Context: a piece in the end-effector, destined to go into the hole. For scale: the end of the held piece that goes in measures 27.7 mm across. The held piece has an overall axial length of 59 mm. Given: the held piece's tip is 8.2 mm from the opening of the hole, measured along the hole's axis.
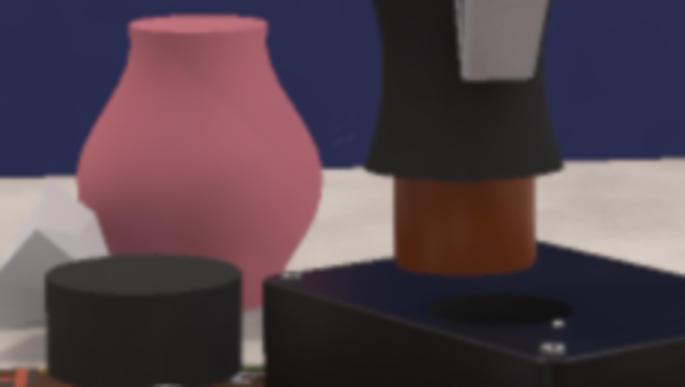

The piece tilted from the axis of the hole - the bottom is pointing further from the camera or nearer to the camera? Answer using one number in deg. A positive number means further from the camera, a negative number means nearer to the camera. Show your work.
If it were straight, the piece would be seen about 78° from end-on
It's seen about 81° from end-on
Its tail end leans 81 - 78 = 3° further from the camera, so its bottom points nearer to the camera
=> -3
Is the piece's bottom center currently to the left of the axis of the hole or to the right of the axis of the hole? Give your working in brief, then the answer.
Bottom at x=464, y=263, hole at x=499, y=309
Gap along the axis ≈ 8.2 mm
Pushed straight in, it lands at x=464, y=304
Its miss has a component of 35.2 px to the left
Scale that way ≈ 5.15 px/mm
Offset = 35.2 / 5.15 = 6.8 mm
=> left
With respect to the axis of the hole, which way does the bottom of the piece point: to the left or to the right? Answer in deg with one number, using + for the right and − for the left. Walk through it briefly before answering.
Bottom at x=464, y=263
30 mm back along its center line: x=463, y=111
If it were straight, that would be at x=464, y=111
The difference has a component of 1.5 px to the left
At about 5.17 px/mm, that's 1.5 / 5.17 = 0.3 mm
Its tail end leans asin(0.3 / 30) = 1° that way, so its bottom points to the right
=> 1
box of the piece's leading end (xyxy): [397, 253, 532, 275]
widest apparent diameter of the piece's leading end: 135 px
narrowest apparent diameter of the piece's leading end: 22 px
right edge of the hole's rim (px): x=574, y=310
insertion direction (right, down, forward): [0.01, 0.99, 0.12]
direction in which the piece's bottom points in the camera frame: [0.02, 1.00, 0.08]
